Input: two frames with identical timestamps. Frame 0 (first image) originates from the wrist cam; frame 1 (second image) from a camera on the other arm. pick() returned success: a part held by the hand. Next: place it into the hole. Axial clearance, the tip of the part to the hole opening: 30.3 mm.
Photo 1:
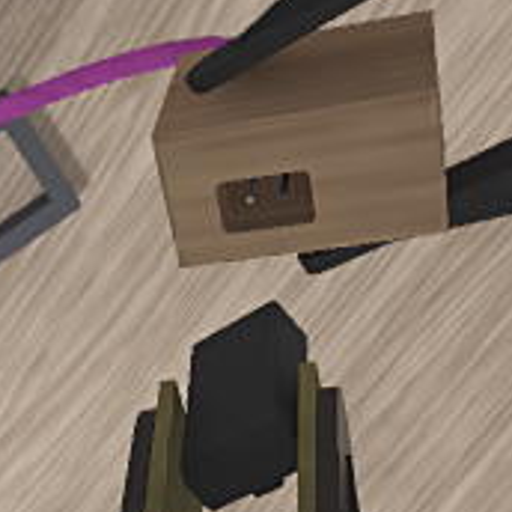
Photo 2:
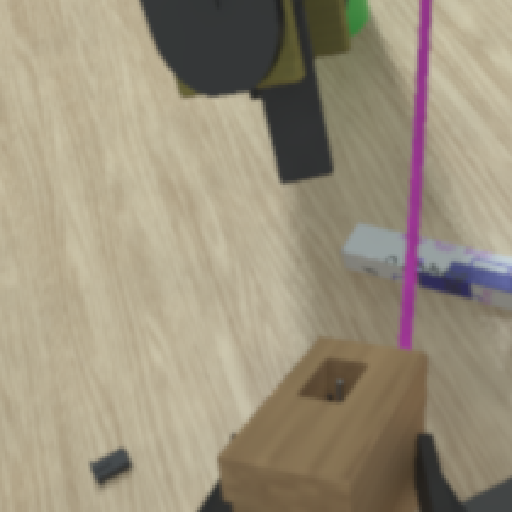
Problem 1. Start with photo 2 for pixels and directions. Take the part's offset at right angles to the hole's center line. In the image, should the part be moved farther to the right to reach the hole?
Yes

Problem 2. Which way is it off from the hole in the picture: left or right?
Left

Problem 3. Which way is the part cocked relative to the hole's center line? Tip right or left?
Right

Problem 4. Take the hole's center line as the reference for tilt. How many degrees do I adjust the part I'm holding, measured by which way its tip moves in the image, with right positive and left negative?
-8°

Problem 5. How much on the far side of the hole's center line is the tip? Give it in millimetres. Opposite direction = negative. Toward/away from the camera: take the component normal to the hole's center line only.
+0.6

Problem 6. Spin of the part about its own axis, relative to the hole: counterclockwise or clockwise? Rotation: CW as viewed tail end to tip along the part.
Counterclockwise

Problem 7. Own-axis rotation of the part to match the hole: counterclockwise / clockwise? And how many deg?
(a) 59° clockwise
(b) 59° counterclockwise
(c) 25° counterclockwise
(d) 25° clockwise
d

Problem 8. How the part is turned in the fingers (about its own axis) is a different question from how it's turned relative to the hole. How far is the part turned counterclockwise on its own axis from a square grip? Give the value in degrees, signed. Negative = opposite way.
+25

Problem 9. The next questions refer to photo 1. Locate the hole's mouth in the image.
(265, 203)

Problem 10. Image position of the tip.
(249, 341)

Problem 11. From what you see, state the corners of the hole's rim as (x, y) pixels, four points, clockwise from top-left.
(214, 183), (308, 169), (316, 222), (224, 235)

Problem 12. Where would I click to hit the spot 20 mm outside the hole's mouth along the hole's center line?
(251, 278)

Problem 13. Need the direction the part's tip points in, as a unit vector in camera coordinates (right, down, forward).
[0.12, -0.72, 0.69]

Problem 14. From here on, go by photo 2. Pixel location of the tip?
(306, 168)

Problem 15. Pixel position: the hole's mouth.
(333, 379)

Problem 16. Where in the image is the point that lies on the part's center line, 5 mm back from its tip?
(297, 126)

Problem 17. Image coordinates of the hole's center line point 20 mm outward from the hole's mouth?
(327, 249)

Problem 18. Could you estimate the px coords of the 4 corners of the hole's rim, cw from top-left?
(326, 356), (370, 363), (342, 404), (295, 395)

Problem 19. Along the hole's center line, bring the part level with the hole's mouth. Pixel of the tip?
(319, 378)

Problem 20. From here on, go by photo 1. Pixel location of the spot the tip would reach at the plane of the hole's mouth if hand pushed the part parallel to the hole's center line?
(271, 218)

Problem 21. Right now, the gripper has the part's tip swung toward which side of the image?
Left

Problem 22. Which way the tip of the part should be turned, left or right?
It should be turned to the right.
